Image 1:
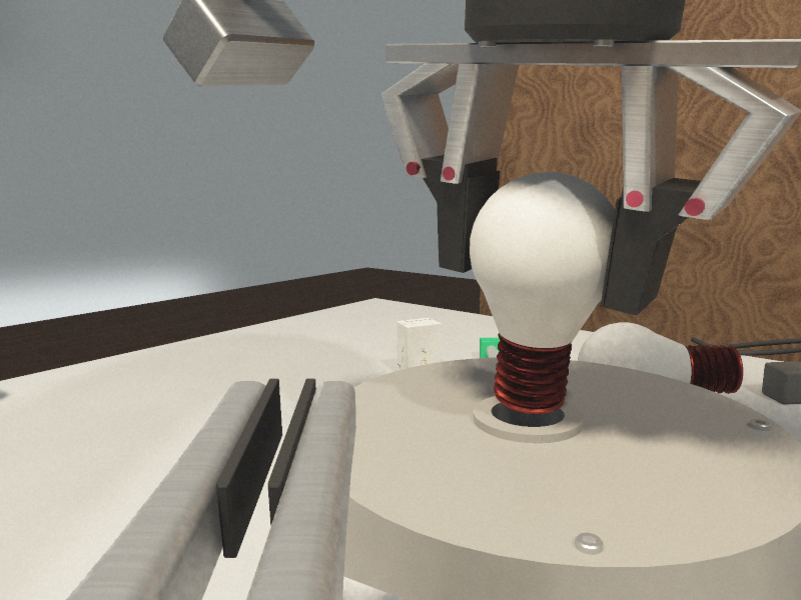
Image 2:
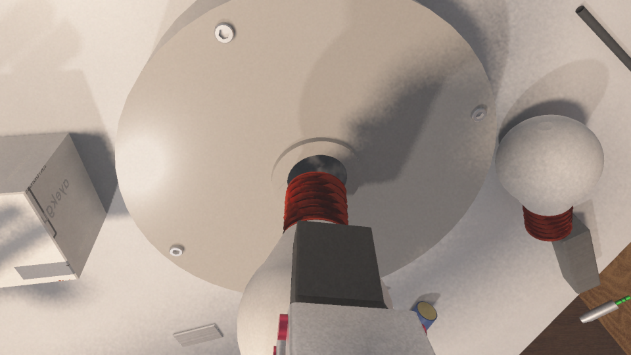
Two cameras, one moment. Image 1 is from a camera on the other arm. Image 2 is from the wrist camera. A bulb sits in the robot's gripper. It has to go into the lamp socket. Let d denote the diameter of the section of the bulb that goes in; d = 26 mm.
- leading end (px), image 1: (528, 396)
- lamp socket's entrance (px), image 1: (527, 412)
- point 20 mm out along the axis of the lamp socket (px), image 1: (528, 360)
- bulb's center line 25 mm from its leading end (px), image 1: (535, 334)
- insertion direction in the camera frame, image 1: [0.02, 0.98, 0.19]
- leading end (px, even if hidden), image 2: (316, 191)
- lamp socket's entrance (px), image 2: (317, 180)
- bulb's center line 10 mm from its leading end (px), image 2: (316, 209)
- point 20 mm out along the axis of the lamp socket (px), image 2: (324, 210)
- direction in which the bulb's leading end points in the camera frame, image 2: [0.00, -0.70, 0.72]
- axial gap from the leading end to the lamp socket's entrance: 6.8 mm
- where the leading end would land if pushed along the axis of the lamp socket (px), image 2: (313, 181)
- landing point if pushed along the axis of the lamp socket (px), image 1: (528, 414)
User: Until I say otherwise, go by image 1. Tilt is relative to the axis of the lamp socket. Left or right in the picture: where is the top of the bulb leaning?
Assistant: Right
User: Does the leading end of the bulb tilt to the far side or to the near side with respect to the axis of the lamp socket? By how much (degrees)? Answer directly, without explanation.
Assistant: 10 degrees to the far side
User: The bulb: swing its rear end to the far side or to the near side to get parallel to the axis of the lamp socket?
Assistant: far side
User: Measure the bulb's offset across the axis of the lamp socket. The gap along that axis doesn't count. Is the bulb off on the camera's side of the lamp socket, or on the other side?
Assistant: the camera's side
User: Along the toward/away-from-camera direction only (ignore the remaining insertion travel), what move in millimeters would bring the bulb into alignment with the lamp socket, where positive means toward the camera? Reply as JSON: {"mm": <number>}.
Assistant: {"mm": -1.8}
